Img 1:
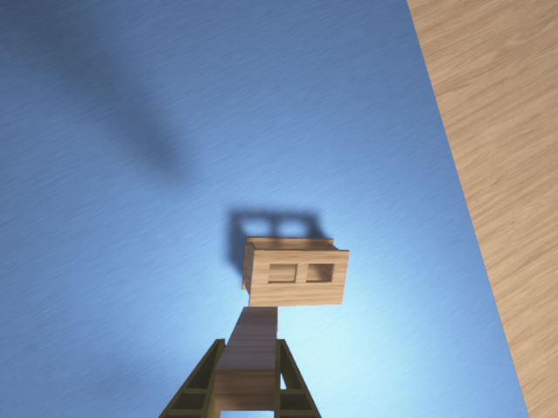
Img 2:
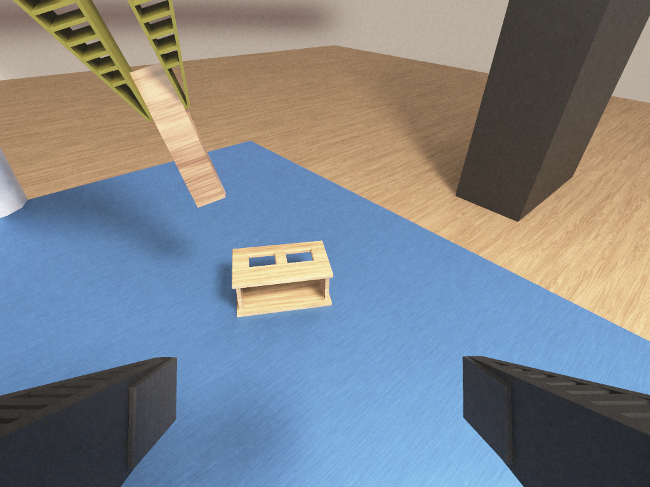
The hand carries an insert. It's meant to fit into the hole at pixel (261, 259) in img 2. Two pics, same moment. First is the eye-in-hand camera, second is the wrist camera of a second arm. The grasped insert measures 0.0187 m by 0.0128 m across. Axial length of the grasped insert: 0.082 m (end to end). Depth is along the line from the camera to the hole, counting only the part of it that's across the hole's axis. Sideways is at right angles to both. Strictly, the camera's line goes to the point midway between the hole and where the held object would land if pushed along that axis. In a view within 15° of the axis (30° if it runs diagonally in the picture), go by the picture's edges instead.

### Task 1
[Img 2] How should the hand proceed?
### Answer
Swing the insert's back end 16 degrees right and 15 degrees closer to the camera, pivoting on its tip. Twist it 4 degrees clockwise, as seen from its back end. Move the insert 28 mm right and 1 mm farther from the camera. Then push it straight in.
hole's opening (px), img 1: (282, 273)
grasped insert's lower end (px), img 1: (260, 318)
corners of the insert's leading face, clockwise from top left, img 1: (243, 306), (277, 306), (277, 330), (243, 330)
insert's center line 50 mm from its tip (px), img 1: (253, 352)
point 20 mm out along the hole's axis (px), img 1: (291, 284)
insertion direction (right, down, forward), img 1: [-0.26, -0.22, 0.94]
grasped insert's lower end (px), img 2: (212, 200)
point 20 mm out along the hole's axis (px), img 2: (259, 238)
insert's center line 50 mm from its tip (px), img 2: (175, 124)
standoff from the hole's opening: 56 mm
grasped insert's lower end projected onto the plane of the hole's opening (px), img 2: (224, 265)
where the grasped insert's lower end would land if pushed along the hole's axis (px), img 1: (243, 277)

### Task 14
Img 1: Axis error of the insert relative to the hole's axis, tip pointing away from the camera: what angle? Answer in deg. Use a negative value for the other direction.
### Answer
21

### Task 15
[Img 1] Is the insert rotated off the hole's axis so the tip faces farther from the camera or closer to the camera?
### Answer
farther
